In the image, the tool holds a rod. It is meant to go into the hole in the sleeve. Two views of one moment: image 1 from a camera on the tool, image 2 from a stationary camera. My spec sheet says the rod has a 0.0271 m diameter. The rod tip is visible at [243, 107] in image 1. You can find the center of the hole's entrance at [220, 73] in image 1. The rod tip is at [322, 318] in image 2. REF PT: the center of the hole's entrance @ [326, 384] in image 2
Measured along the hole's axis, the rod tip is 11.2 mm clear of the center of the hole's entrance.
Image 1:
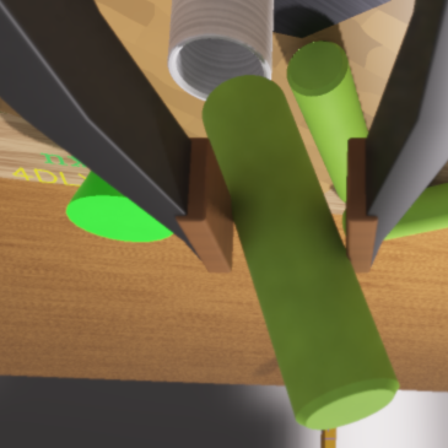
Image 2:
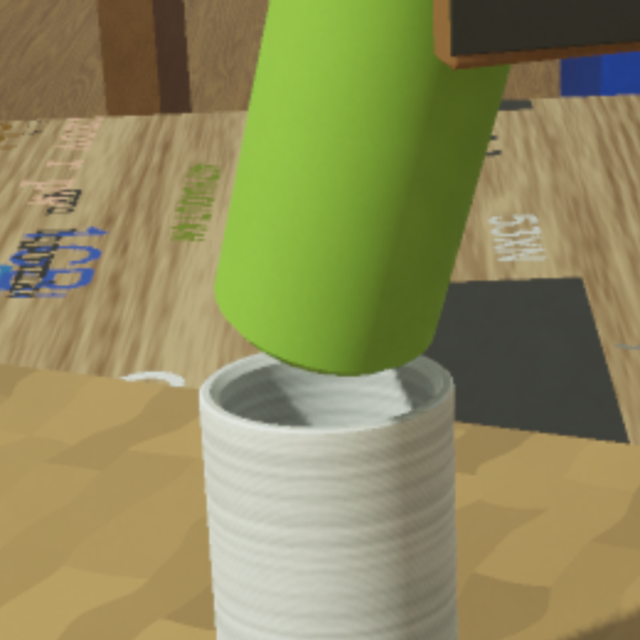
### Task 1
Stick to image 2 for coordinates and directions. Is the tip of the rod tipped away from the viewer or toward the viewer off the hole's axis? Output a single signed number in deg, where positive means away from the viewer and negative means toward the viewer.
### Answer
+16.2
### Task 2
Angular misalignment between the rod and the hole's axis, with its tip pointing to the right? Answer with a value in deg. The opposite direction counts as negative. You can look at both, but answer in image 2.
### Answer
-13.6
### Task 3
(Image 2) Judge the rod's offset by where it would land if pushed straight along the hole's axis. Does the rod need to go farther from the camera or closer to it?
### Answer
Farther from the camera, by 7.7 mm.
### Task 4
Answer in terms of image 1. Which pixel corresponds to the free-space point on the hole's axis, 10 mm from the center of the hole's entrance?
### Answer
[218, 101]
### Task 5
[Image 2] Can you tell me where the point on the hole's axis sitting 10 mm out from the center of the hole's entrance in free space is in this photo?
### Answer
[322, 307]
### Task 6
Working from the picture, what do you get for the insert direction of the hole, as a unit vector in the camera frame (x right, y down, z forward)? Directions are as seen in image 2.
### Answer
[0.05, 0.88, 0.47]
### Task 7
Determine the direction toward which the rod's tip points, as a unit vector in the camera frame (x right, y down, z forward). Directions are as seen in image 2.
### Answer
[-0.19, 0.70, 0.69]
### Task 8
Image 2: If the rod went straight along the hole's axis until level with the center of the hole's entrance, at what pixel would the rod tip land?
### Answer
[326, 406]
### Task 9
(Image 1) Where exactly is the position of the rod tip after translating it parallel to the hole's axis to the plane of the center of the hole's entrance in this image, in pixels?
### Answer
[244, 76]
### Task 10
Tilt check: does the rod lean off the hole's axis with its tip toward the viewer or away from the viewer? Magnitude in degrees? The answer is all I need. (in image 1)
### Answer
away, 14.2°
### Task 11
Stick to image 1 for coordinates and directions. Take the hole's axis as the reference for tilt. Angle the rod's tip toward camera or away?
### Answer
toward
